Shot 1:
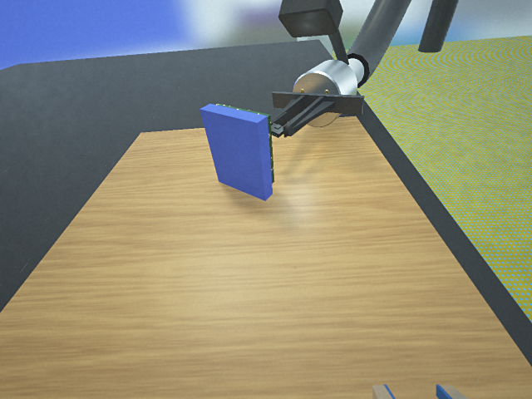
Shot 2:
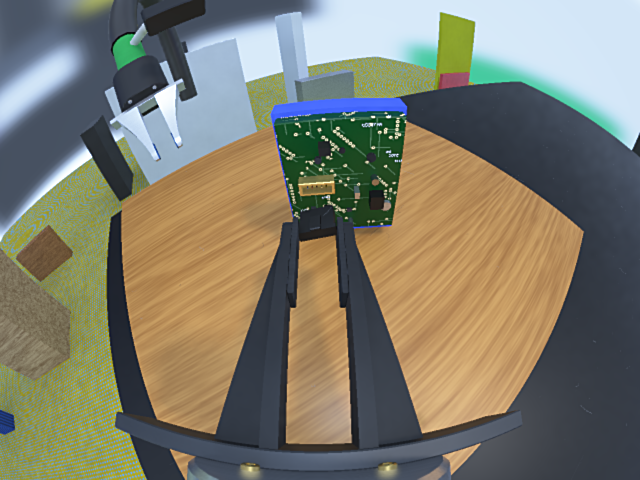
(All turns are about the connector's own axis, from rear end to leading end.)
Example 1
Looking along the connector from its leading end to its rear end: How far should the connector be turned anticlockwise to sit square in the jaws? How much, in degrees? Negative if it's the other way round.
16
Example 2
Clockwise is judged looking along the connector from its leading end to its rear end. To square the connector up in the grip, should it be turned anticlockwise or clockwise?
Anticlockwise
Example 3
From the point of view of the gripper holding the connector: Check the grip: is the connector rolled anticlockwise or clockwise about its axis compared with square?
Anticlockwise
